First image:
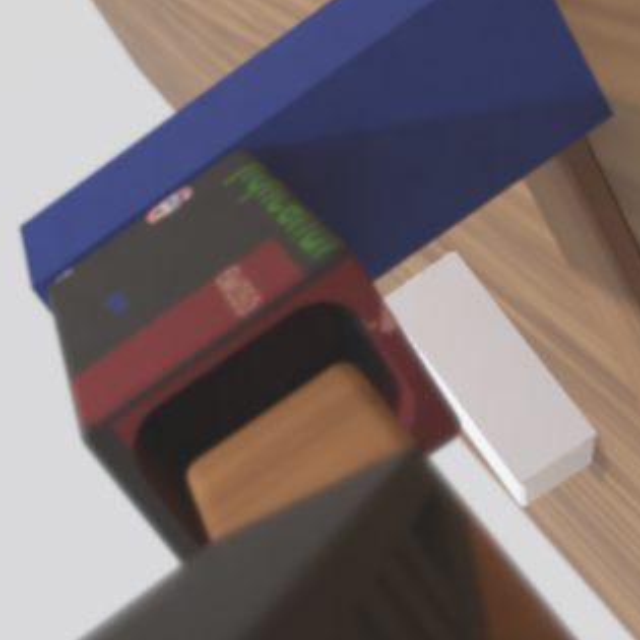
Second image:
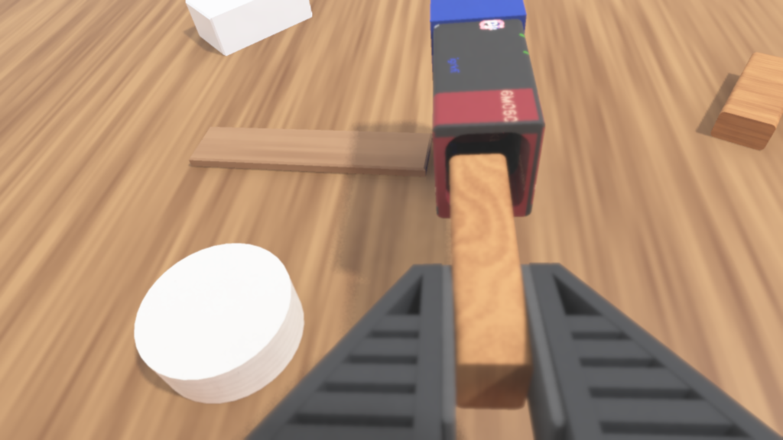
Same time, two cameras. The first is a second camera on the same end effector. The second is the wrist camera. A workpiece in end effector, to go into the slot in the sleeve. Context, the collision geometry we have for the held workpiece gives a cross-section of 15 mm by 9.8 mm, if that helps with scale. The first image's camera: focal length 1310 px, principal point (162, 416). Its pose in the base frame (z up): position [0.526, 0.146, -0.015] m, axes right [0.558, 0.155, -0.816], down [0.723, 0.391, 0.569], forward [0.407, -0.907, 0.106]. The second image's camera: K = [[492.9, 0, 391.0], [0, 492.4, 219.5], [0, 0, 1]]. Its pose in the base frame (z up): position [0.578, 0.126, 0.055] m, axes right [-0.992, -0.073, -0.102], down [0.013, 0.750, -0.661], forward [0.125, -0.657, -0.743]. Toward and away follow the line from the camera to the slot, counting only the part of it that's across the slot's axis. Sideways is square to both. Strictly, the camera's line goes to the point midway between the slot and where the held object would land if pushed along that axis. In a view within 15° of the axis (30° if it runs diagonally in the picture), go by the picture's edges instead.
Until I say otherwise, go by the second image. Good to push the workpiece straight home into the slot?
Yes. It's lined up and straight, so slide it straight in.

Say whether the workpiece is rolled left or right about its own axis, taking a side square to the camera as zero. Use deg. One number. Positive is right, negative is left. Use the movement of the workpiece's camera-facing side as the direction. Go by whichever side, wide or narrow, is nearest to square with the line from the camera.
4
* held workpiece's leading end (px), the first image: (298, 461)
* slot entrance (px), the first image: (276, 432)
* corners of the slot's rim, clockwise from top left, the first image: (111, 437), (337, 279), (436, 428), (220, 574)
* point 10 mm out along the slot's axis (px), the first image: (309, 490)
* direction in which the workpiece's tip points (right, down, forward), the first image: [-0.15, -0.38, 0.91]
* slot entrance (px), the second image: (485, 175)
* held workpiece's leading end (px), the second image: (476, 185)
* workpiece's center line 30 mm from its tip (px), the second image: (487, 330)
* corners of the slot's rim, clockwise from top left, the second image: (444, 134), (533, 131), (521, 211), (446, 213)
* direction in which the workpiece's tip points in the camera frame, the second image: [0.06, -0.75, 0.66]
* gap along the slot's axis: 2.4 mm
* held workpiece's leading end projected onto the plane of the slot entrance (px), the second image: (475, 176)
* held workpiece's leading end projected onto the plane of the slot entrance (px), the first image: (290, 448)
